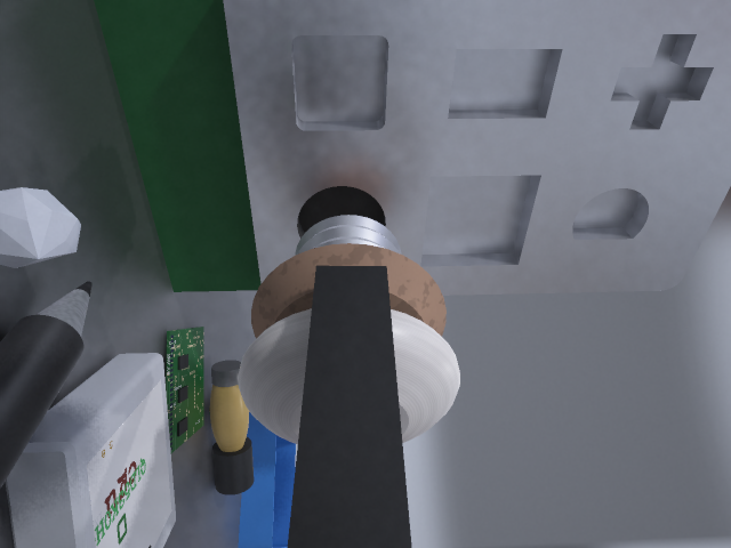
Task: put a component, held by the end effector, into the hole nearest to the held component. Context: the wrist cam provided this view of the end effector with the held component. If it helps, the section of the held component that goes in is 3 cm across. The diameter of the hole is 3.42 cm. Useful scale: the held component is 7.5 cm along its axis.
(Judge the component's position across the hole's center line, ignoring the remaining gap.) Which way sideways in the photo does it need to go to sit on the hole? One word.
left

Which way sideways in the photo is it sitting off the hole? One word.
right

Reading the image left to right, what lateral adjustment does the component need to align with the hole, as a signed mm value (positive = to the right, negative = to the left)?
-2 mm
